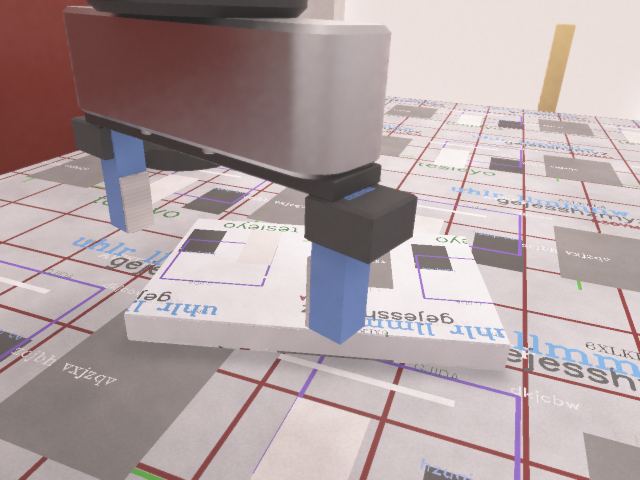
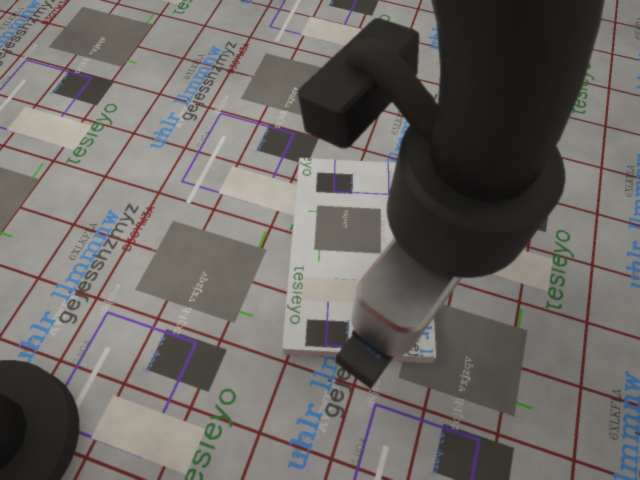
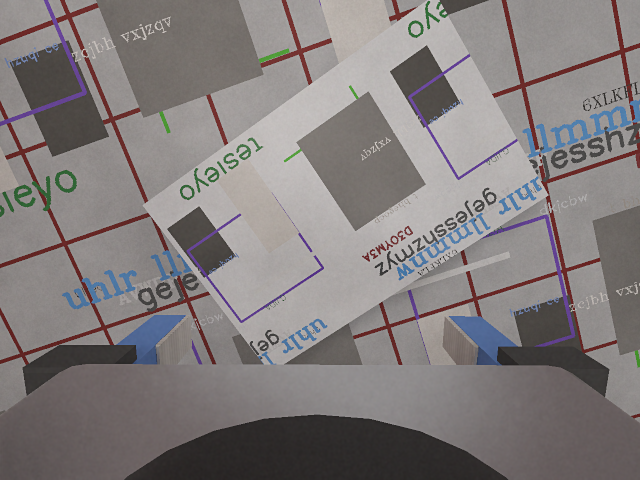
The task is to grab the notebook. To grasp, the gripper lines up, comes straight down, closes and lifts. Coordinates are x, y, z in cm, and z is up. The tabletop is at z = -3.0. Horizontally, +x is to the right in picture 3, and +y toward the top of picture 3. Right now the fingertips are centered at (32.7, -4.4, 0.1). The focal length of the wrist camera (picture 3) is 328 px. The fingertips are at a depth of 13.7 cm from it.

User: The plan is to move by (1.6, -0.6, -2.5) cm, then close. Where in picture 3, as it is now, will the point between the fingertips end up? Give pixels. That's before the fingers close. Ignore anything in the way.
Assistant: (349, 319)

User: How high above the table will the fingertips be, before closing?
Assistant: 0.5 cm

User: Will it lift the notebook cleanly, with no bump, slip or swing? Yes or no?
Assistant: No
